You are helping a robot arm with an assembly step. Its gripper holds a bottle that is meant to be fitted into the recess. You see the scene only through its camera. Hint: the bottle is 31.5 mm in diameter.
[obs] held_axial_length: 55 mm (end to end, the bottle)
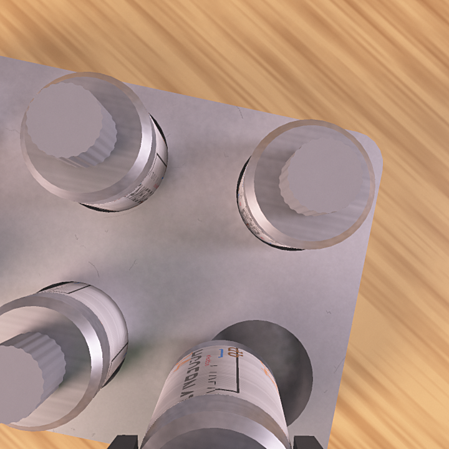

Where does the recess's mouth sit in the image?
[255, 378]
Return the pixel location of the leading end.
[221, 392]
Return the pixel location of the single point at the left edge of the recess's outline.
[198, 386]
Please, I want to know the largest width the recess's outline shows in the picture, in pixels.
117
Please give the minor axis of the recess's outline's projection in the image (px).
115
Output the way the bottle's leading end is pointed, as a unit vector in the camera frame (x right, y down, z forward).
[0.02, -0.05, 1.00]
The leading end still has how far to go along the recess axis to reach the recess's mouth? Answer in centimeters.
0.34 cm
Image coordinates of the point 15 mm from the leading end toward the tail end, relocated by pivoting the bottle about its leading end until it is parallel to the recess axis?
[221, 415]
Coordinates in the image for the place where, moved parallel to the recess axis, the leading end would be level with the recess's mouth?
[221, 388]
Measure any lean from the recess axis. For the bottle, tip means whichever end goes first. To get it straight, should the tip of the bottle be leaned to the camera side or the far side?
Lean it 4.2° to the far side.
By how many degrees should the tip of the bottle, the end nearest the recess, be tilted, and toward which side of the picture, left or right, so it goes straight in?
2.7° to the left
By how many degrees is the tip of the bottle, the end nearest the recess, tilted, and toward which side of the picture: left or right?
2.7° to the right
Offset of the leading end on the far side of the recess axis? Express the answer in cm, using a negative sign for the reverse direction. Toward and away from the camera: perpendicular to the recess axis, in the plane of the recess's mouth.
0.15
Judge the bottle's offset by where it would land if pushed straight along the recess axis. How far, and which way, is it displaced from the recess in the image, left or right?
10.3 mm left
